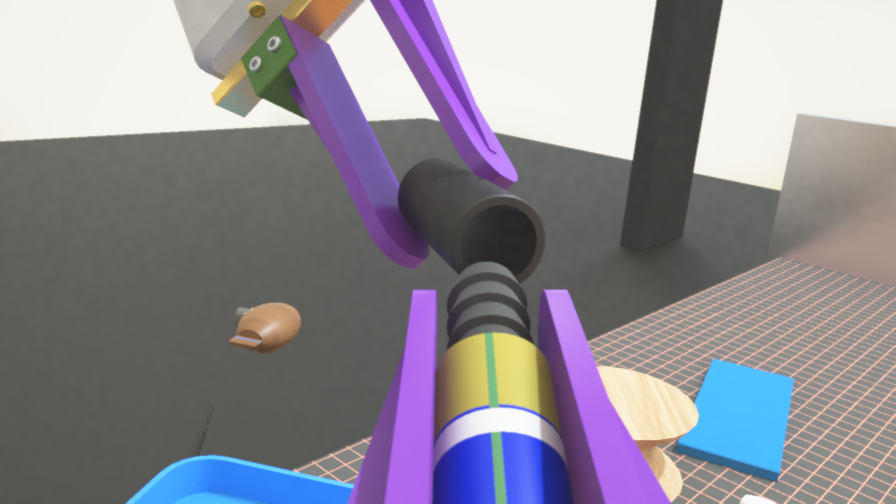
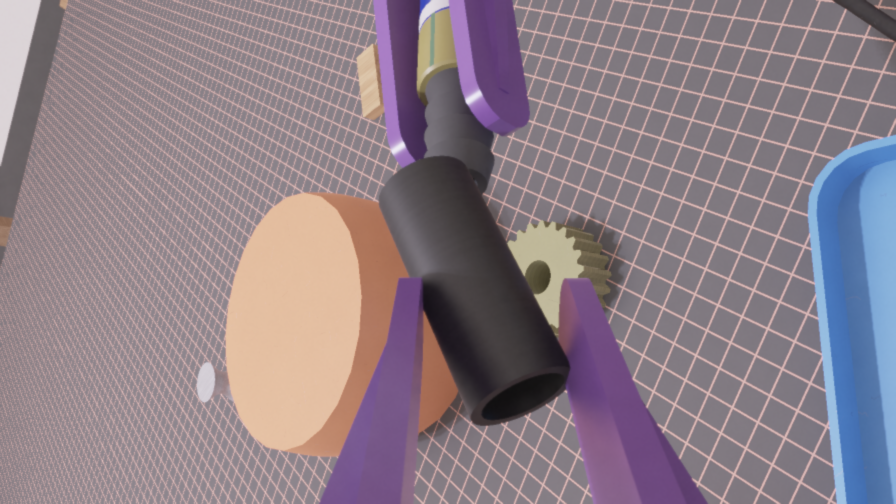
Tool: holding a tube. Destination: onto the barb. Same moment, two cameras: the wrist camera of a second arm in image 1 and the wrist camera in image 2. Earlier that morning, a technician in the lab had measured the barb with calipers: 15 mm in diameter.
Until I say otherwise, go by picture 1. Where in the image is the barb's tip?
[485, 287]

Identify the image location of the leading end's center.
[499, 244]

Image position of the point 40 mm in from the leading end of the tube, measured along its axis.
[443, 202]

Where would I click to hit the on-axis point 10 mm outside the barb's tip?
[483, 260]

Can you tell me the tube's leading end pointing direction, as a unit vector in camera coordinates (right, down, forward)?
[0.27, 0.26, -0.93]

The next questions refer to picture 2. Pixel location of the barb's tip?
[459, 185]

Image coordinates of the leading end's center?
[423, 188]

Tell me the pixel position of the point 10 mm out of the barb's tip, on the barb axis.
[459, 225]

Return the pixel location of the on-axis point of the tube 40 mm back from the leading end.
[504, 358]

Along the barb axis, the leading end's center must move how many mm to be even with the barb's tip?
3.6 mm

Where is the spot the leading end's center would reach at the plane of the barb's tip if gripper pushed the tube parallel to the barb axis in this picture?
[424, 174]

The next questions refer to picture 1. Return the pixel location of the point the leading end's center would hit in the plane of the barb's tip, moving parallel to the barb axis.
[500, 254]

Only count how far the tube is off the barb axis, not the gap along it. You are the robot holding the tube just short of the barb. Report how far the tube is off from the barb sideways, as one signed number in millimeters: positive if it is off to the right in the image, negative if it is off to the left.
+3.4 mm

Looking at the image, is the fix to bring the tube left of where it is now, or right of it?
The fix is to bring it left.

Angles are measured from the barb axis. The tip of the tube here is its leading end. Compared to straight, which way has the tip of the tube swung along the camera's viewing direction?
Toward the camera

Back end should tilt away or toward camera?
toward

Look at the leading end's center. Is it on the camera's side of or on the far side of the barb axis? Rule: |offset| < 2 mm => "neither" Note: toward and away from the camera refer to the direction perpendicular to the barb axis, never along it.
camera's side

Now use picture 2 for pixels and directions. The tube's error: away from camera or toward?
Toward the camera.

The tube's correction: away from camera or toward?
Away from the camera.
